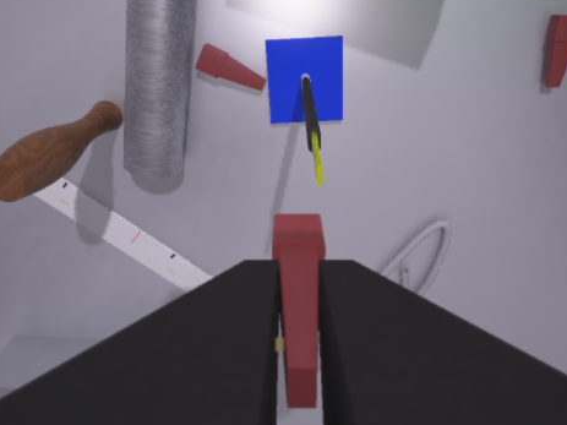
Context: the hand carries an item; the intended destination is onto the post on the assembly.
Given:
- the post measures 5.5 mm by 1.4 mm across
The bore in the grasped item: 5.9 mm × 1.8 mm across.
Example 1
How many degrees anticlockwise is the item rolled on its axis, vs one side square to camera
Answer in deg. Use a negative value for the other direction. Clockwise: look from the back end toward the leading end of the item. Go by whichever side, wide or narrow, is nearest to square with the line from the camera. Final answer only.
-2

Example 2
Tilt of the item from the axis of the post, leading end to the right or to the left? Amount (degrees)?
Left, 1°

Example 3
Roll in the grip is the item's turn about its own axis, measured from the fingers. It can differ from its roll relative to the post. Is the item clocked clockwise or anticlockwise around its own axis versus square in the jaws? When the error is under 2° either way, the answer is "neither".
neither

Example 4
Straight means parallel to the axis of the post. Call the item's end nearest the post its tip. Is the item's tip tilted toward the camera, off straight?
No.

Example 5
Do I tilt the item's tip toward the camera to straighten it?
Yes.

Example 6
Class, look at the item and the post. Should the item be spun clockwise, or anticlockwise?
anticlockwise

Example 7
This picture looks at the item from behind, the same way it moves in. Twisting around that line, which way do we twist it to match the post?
Counterclockwise.

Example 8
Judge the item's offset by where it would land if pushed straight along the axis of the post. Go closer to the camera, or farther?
Closer.

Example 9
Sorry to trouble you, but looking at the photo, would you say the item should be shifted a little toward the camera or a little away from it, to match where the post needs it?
toward

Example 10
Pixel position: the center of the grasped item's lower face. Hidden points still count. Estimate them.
(297, 243)

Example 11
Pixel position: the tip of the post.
(319, 175)

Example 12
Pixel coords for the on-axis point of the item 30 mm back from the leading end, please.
(301, 361)

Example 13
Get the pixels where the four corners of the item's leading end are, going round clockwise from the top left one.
(274, 213), (320, 212), (319, 273), (275, 273)

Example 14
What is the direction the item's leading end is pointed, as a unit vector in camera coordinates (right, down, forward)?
[-0.01, -0.34, 0.94]

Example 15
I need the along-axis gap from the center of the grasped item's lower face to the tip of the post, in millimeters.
28.4 mm

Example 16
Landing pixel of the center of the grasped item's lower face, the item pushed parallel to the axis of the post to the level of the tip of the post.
(296, 183)

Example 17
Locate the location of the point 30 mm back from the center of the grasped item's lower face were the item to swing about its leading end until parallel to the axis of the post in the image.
(299, 371)
